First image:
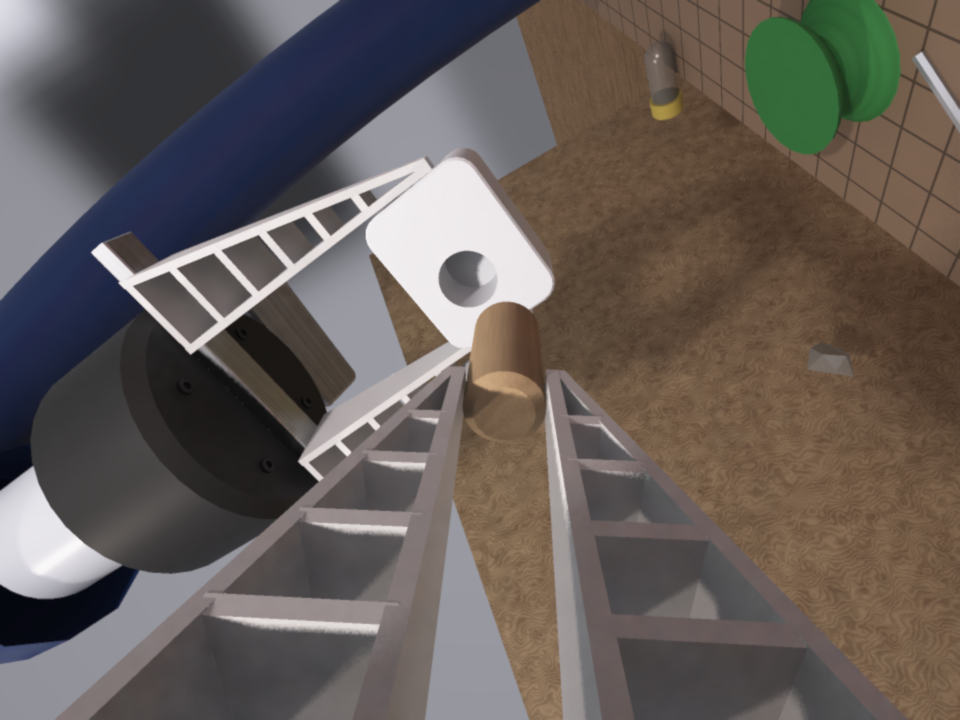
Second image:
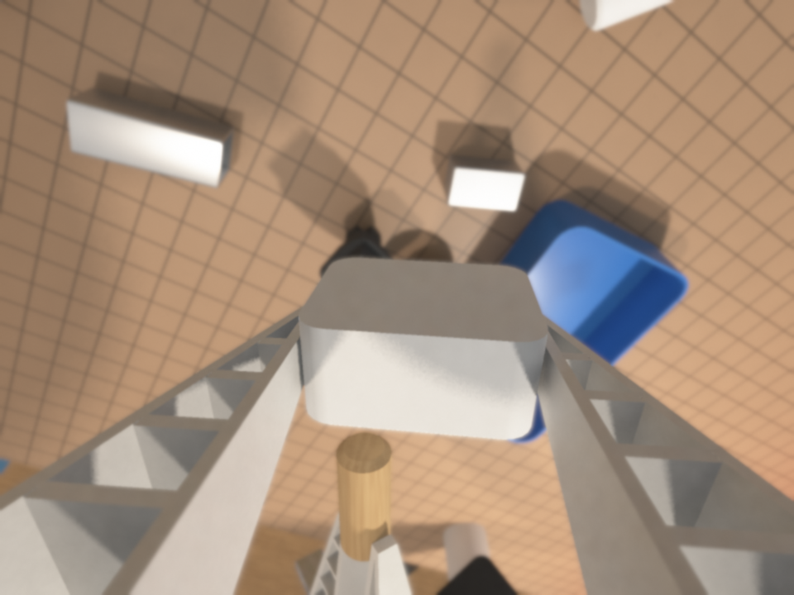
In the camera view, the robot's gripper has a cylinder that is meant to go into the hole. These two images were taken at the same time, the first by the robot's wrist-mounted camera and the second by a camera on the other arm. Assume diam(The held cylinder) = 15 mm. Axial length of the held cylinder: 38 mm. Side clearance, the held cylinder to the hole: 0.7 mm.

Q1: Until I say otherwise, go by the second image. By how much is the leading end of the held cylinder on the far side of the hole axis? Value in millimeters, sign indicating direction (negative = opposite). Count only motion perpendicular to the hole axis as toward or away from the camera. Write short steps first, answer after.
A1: The second image: leading end at [363, 446], hole at [396, 382]
The first image: leading end at [506, 328], hole at [467, 279]
Let g be the gap along the axis, d the offset away from the second image's camera, and s the offset to the right in the second image
s ≈ -7.9 mm
In the second image it looks 16.7 mm out along the axis: 0.81 g - 0.58 d - 0.03 s = 16.7
In the first image it looks 11.5 mm across the axis (right is positive): 0.74 d - 0.67 s = 11.5
Solving: g = 26.3 mm, d = 8.4 mm
Final answer: 8.4
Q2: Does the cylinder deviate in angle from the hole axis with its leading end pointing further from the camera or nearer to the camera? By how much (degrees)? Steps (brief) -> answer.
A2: Leading end at [363, 446]
30 mm back along its center line: [365, 524]
If it were straight, that would be at [365, 524]
The difference has a component of 0.0 px further from the camera
At about 2.97 px/mm, that's 0.0 / 2.97 = 0.0 mm
Its back end leans asin(0.0 / 30) = 0° that way
Final answer: 0 deg
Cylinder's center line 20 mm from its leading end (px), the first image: [505, 367]
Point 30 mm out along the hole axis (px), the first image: [458, 322]
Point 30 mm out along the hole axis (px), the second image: [394, 480]
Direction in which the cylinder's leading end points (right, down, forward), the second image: [0.02, -0.90, -0.43]
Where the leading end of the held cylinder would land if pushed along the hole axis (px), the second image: [362, 362]
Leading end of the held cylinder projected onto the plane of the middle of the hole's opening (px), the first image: [508, 290]
